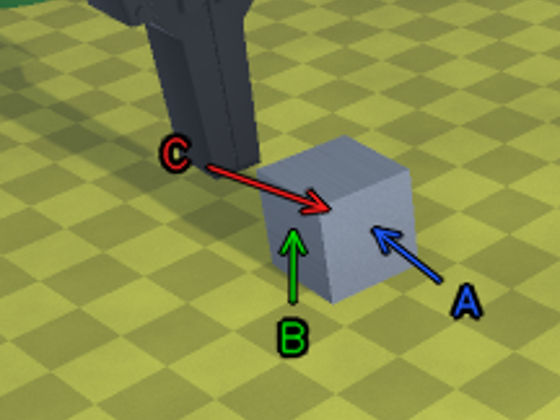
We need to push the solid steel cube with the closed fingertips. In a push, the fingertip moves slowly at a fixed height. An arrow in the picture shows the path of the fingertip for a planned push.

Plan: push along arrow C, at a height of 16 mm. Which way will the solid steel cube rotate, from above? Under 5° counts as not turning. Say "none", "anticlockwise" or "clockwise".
none
